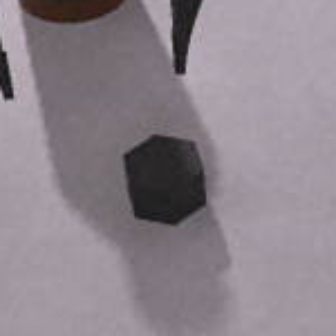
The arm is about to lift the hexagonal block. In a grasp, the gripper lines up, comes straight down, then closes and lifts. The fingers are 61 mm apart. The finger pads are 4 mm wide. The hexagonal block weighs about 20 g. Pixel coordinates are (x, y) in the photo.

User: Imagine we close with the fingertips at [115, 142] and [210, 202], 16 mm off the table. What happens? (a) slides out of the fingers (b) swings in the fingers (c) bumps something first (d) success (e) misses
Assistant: d
